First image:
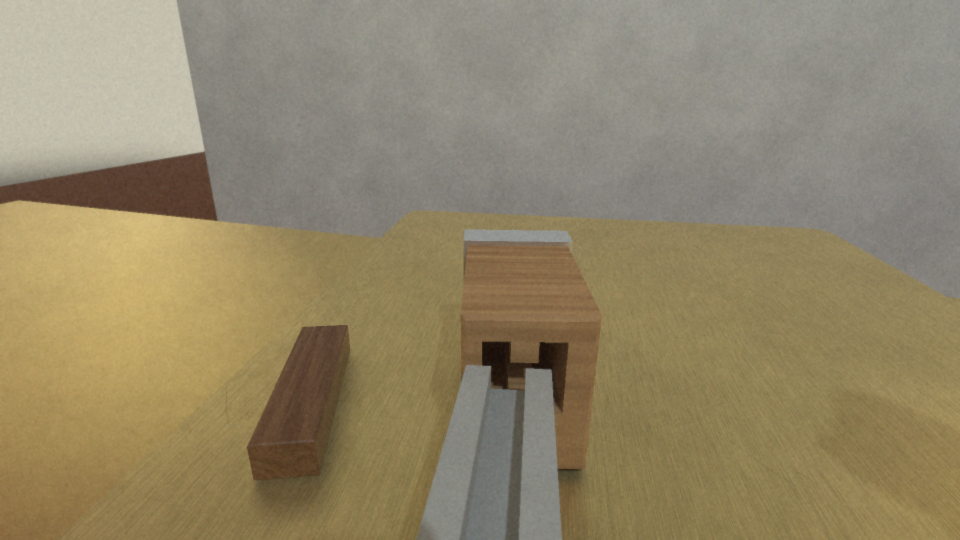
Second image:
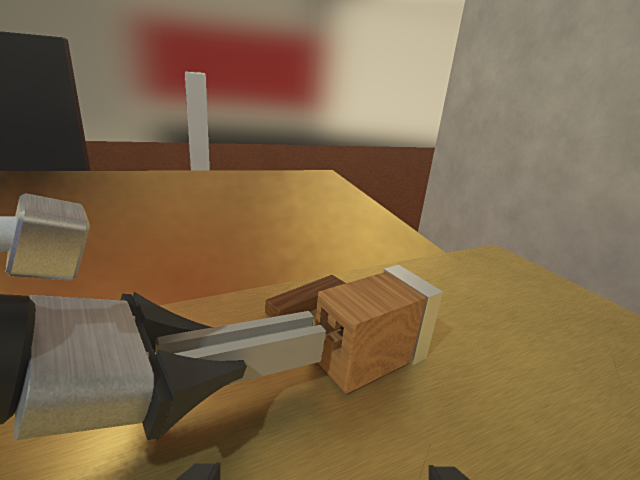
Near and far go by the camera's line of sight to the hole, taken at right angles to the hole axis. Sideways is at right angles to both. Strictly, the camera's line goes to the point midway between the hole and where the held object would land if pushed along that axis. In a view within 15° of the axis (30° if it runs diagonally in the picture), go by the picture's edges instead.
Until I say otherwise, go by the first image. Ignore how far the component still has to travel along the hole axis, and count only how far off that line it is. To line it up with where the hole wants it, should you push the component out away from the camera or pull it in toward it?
Pull in
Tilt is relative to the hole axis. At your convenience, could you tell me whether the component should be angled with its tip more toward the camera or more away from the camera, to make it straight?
Toward
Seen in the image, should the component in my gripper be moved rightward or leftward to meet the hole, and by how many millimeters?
Rightward, 5.6 mm
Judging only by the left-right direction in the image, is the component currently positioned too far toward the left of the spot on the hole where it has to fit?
Yes
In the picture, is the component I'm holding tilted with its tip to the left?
No
